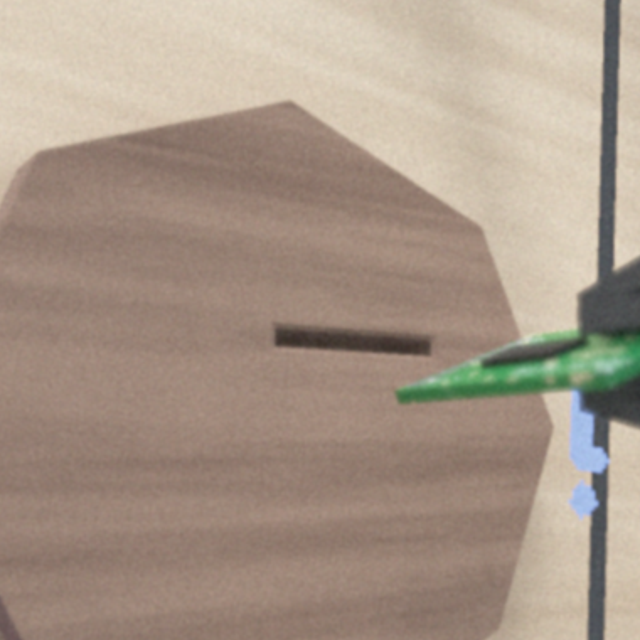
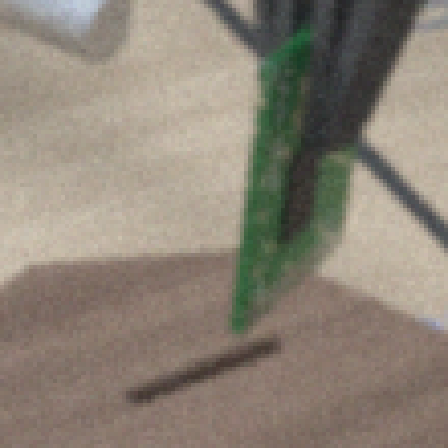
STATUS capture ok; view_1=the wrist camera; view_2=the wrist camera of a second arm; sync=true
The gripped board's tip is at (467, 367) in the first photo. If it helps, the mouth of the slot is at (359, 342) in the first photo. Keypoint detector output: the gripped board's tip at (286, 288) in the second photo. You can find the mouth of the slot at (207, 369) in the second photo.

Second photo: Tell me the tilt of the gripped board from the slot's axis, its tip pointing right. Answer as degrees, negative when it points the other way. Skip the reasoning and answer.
0
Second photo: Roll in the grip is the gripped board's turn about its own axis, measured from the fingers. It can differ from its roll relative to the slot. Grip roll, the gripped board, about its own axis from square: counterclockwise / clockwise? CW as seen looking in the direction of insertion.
counterclockwise
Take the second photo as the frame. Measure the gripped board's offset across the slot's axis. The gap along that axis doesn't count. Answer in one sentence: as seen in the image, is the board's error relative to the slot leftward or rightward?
Its error is rightward.
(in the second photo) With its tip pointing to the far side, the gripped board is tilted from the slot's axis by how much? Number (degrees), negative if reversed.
3
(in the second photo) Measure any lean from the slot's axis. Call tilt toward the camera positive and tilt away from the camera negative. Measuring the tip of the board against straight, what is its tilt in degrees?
-3°
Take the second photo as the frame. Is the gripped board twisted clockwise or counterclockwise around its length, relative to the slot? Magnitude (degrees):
21° counterclockwise
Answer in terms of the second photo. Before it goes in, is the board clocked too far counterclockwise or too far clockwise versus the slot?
counterclockwise
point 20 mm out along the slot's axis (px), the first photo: (456, 318)
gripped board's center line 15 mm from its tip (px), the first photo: (547, 358)
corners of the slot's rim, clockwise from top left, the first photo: (276, 327), (433, 339), (433, 356), (277, 346)
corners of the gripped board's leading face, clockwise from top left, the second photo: (229, 332), (330, 240), (342, 245), (240, 338)
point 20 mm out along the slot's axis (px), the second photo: (221, 230)
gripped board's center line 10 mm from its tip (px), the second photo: (296, 219)
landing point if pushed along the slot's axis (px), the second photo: (275, 370)
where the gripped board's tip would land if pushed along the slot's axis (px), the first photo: (410, 379)
